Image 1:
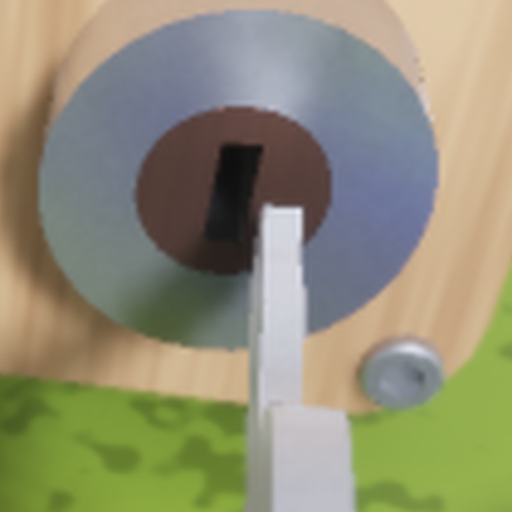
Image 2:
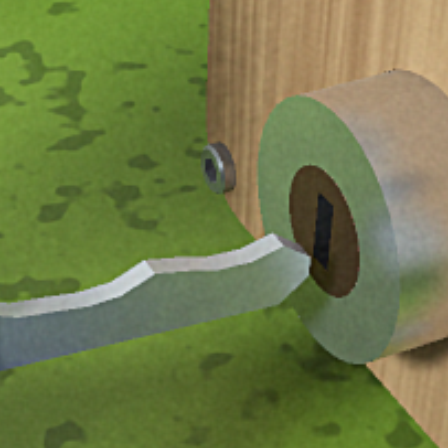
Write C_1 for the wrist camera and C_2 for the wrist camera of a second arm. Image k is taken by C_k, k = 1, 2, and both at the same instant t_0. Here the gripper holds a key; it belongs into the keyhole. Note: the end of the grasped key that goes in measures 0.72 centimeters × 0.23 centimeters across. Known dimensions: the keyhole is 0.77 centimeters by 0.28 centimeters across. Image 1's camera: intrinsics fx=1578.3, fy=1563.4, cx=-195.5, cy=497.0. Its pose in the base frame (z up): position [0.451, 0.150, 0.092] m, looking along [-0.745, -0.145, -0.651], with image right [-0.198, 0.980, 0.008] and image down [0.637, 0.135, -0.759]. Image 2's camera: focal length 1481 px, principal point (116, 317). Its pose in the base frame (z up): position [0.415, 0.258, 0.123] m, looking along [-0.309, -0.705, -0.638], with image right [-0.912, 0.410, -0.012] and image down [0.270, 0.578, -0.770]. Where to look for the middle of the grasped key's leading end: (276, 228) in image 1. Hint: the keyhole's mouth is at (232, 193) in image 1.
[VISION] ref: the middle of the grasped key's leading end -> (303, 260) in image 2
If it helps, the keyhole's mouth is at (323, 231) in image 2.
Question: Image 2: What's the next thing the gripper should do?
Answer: Tilt the key's tail end 3° down in the image, pivoting on its tip. Roll it 3° clockwise, as seen from its tail end. Move the key 2.1 mm up in the image and 2.1 mm away from the camera. Then push it straight in.
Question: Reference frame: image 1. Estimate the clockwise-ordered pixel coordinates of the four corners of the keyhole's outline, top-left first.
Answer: (221, 141), (263, 145), (242, 243), (202, 238)
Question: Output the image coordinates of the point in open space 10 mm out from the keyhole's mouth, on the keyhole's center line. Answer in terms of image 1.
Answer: (232, 268)
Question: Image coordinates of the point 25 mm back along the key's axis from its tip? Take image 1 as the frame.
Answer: (276, 436)
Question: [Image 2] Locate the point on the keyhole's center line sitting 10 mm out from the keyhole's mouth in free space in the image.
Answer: (231, 258)
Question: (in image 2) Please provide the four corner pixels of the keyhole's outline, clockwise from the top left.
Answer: (319, 191), (334, 206), (327, 271), (313, 255)
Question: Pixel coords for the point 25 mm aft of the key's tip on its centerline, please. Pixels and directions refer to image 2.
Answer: (55, 316)
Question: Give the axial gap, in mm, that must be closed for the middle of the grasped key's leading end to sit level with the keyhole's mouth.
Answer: 3.9 mm
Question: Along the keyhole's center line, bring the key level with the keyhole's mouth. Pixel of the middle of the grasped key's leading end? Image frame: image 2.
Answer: (339, 249)
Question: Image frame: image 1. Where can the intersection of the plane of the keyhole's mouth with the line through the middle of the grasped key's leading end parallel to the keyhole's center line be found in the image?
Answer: (275, 200)
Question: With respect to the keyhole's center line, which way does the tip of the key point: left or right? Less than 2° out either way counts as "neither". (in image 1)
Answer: neither
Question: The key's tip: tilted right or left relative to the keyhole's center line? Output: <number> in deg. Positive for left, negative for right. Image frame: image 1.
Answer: -1
